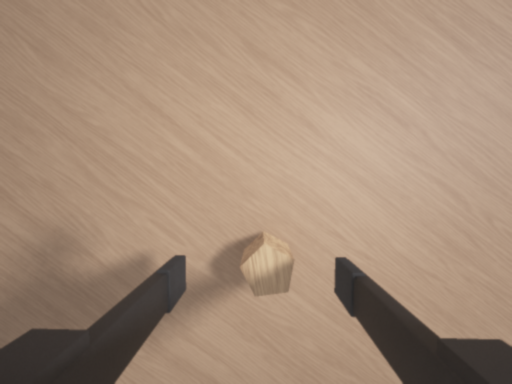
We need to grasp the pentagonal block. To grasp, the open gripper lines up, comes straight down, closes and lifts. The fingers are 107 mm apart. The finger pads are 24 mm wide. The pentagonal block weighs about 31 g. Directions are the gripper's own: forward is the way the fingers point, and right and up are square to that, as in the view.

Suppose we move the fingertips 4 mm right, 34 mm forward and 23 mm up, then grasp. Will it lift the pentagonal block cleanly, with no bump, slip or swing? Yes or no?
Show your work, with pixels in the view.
Open fingertips: (206, 229) and (323, 230)
Their height above the table: 22 mm
Way in: clear.
The fingers overlap it by 17 mm from their tips.
They meet a corner or a slope.
That's too steep for friction to hold.
Answer: No

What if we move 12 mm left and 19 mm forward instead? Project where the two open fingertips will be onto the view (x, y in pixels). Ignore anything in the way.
(181, 260) and (309, 262)

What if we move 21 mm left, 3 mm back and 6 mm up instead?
(154, 265) and (306, 267)
